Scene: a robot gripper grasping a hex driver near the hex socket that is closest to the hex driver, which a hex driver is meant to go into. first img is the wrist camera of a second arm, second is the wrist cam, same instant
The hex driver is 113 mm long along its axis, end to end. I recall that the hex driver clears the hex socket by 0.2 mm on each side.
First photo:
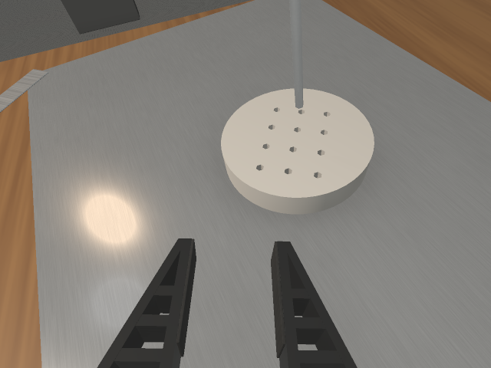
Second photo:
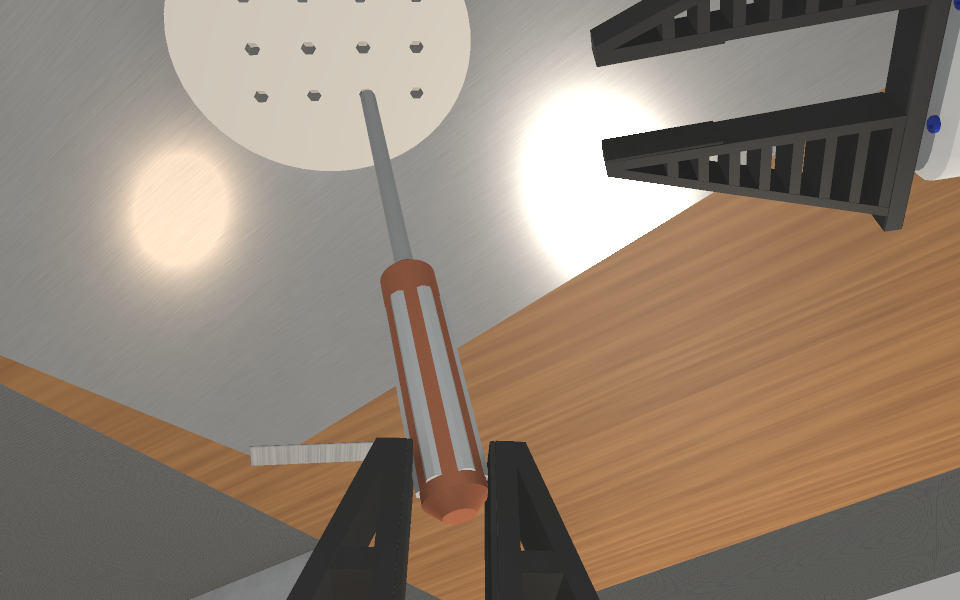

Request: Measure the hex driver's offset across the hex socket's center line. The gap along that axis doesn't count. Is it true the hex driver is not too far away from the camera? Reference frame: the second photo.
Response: Yes
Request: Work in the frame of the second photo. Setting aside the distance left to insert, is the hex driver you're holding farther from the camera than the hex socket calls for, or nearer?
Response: Nearer
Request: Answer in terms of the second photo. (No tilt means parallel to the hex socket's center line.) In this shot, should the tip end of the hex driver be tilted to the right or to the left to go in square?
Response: It should be tilted to the right.
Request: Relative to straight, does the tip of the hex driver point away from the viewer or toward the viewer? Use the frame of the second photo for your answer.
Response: toward
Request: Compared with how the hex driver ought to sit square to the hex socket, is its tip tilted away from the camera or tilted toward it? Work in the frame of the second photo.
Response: Toward it
